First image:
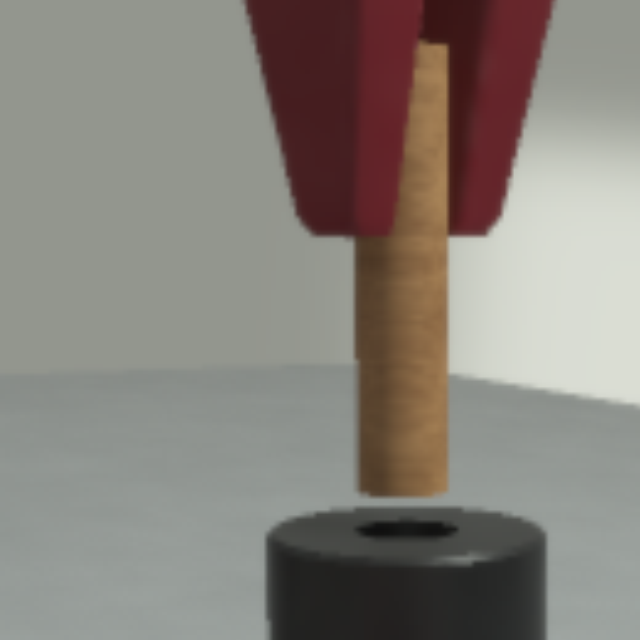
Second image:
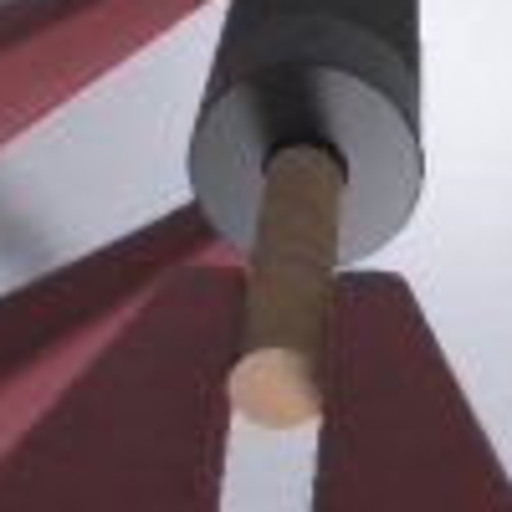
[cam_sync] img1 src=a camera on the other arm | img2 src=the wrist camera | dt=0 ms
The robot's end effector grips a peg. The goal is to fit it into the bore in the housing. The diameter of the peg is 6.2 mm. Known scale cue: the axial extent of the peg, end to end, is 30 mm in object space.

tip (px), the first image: [402, 490]
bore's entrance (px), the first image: [406, 530]
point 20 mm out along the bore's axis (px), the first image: [405, 233]
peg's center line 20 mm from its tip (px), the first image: [401, 192]
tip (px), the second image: [303, 181]
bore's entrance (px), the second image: [305, 170]
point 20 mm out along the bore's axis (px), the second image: [289, 296]
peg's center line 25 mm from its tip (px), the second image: [282, 350]
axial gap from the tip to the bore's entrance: 3 mm
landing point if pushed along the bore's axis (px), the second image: [305, 166]
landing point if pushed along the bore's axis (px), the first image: [402, 529]
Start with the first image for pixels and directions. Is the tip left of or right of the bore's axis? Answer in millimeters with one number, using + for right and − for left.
0
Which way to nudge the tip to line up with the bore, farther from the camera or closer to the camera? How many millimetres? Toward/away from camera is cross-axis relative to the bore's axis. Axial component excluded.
0 mm
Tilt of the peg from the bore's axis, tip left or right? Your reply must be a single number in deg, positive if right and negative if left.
0
